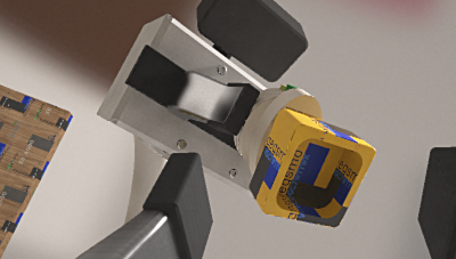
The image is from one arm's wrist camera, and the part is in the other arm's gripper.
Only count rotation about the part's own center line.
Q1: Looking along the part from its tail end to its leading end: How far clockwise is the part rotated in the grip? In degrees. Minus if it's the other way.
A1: 15

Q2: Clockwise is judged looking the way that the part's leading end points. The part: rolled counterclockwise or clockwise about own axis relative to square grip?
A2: clockwise

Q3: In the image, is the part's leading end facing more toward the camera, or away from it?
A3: toward

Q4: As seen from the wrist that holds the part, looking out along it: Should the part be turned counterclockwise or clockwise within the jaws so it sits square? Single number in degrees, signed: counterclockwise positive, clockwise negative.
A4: 15
